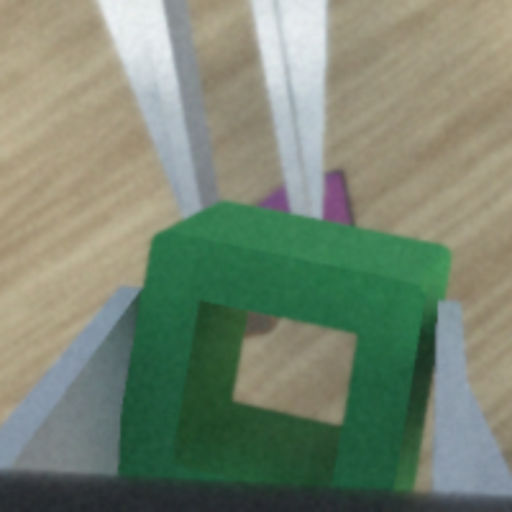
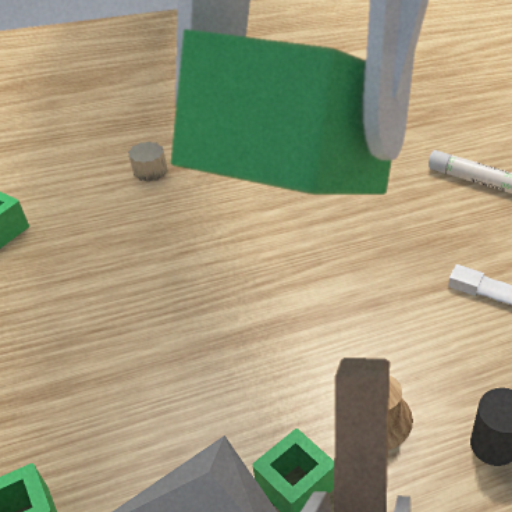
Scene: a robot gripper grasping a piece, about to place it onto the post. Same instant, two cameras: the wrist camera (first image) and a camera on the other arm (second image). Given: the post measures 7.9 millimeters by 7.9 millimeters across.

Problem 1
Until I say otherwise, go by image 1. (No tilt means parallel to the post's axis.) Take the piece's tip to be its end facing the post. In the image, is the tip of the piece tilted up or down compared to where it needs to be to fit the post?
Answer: up
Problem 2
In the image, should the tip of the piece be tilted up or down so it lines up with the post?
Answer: down
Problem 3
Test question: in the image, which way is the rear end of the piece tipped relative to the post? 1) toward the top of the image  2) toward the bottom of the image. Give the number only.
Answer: 2
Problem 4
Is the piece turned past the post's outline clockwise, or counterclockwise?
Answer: clockwise
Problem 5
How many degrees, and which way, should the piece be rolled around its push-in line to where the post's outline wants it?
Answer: 22° counterclockwise.
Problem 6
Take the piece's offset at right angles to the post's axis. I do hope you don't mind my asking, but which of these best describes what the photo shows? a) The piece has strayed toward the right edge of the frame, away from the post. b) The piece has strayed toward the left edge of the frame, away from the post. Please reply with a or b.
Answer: a
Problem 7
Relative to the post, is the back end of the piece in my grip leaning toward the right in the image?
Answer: No
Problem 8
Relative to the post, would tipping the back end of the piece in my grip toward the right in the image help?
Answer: Yes
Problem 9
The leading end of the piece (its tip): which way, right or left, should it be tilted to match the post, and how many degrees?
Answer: Left, 7°
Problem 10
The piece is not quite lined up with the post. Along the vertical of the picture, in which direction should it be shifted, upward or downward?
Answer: Downward
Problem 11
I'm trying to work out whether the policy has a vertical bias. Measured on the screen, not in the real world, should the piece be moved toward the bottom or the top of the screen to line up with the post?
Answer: Bottom
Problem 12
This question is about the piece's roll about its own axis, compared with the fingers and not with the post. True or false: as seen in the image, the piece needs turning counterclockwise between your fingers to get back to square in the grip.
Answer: True
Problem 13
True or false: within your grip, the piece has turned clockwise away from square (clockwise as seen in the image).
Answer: True
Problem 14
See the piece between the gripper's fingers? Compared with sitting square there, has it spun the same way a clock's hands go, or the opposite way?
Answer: It has spun the same way as a clock's hands, by 8°.
